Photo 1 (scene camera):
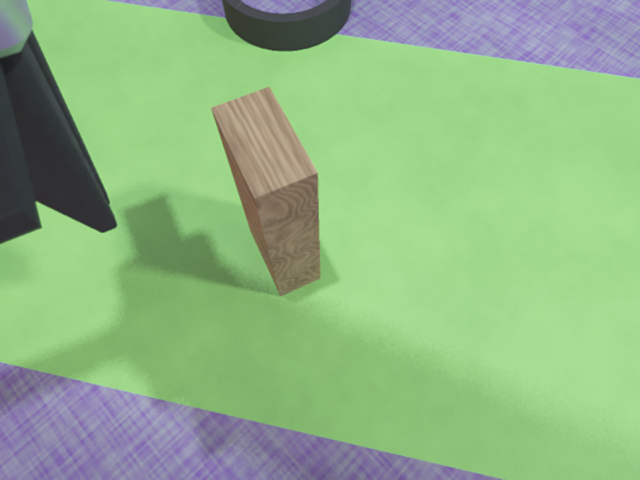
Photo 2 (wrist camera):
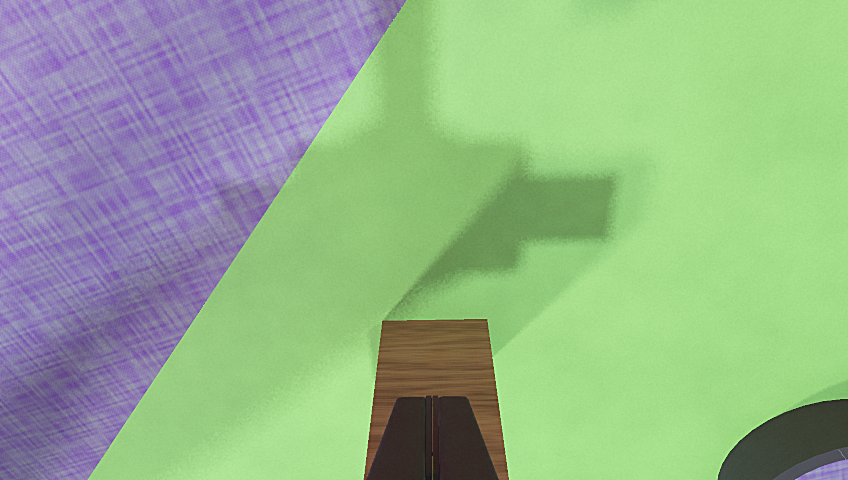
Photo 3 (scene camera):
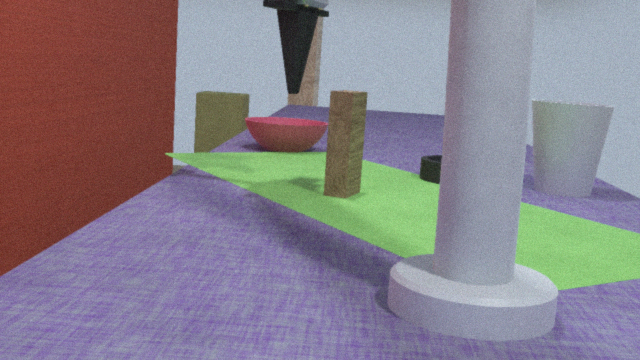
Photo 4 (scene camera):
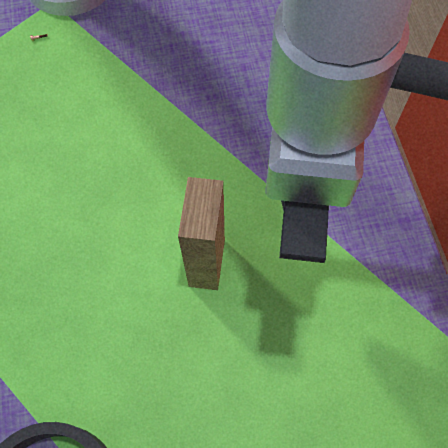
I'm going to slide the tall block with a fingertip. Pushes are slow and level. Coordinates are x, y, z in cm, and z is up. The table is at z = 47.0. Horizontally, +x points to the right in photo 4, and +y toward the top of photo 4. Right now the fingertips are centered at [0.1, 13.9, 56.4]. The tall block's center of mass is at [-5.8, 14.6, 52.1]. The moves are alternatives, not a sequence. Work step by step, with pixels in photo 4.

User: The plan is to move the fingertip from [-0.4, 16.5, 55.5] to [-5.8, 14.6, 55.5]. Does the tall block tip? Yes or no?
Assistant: Center of mass: [204, 238]
Path: [282, 193] to [202, 220]
The push is 8.5 cm up, and the edge of the base is 1.4 cm past the center of mass.
Tipping takes table friction over about 0.2, and most tables have more.
Answer: Yes

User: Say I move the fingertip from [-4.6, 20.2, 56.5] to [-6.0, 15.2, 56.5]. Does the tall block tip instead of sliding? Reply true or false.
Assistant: Center of mass: [204, 238]
Path: [219, 138] to [198, 204]
The push is 9.5 cm up, and the edge of the base is 2.1 cm past the center of mass.
Tipping takes table friction over about 0.2, and most tables have more.
Answer: true
